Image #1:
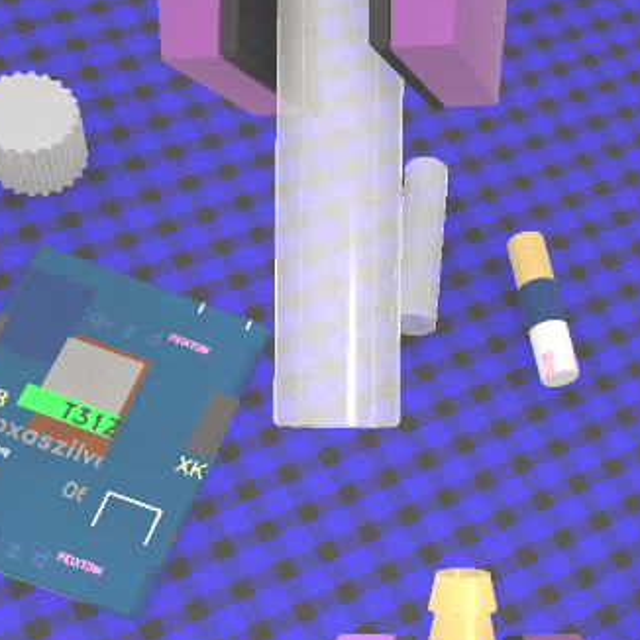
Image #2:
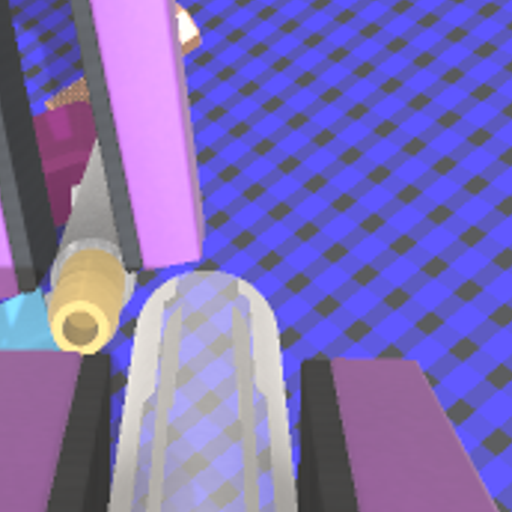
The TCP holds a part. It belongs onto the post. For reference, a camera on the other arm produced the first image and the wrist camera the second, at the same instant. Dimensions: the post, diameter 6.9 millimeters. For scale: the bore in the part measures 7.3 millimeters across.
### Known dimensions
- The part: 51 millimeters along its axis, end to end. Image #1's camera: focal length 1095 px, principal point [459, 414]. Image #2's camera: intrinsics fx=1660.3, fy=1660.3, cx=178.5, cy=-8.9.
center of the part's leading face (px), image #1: [336, 425]
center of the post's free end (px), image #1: [462, 572]
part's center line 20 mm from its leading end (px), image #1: [338, 220]
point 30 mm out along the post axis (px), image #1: [467, 272]
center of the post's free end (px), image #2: [80, 328]
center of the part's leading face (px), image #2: [206, 338]
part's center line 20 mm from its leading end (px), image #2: [204, 429]
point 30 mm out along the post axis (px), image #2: [47, 456]
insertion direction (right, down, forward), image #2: [0.02, -0.12, 0.99]
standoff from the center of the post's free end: 14.7 mm
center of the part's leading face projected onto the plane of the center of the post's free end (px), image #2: [207, 286]
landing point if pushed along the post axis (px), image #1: [335, 574]
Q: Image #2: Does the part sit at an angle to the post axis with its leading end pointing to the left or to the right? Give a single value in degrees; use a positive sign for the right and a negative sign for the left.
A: 0
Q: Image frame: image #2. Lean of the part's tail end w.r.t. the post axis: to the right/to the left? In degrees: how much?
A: 0 degrees
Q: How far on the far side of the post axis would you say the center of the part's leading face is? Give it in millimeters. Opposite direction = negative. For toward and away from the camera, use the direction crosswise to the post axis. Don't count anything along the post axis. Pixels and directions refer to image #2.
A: -5.8
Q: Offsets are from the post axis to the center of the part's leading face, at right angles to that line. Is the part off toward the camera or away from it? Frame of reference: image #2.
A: toward
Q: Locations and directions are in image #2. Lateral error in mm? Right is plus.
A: 11.3 mm
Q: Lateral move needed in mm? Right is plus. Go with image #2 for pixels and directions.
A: -11.3 mm
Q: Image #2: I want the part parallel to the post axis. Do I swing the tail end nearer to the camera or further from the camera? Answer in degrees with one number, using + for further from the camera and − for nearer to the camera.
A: 0
